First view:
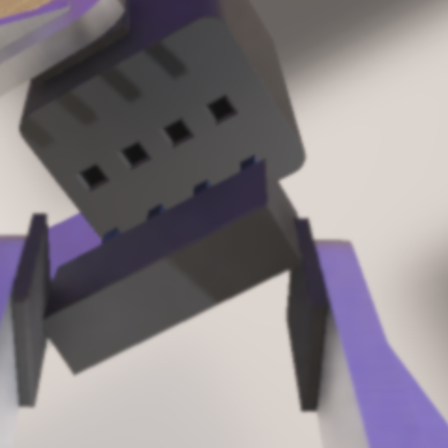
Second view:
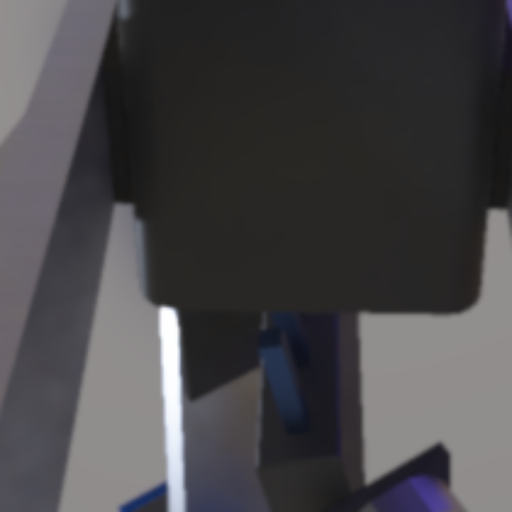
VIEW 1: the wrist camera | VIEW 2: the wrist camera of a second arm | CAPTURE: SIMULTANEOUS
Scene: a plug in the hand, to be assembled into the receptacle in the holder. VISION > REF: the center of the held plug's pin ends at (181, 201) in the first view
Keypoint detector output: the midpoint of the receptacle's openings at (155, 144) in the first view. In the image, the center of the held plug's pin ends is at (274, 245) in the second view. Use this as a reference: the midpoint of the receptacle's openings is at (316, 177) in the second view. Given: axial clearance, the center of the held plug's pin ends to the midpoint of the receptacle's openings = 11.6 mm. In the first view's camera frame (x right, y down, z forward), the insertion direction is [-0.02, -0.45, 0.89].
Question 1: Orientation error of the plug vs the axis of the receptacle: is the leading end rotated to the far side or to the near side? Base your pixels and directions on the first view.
far side

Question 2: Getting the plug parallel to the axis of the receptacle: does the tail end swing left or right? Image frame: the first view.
right

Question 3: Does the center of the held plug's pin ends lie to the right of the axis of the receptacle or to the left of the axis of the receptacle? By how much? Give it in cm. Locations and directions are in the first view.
right, 0.4 cm

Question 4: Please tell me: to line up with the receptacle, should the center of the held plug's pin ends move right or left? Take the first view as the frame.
left

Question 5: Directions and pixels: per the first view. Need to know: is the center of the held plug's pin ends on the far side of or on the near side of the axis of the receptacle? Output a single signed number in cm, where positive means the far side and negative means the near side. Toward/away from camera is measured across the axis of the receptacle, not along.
+0.3

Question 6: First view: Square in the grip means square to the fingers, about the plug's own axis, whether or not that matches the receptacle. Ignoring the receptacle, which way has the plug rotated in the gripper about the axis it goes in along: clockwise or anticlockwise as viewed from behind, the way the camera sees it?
anticlockwise

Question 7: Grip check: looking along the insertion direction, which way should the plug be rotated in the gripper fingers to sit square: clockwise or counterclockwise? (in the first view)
Clockwise
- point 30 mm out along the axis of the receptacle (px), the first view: (157, 261)
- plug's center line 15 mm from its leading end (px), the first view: (174, 245)
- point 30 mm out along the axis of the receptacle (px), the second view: (315, 377)
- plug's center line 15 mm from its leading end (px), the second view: (303, 339)
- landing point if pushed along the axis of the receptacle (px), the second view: (273, 164)
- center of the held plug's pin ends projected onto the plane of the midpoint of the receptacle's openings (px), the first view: (179, 160)
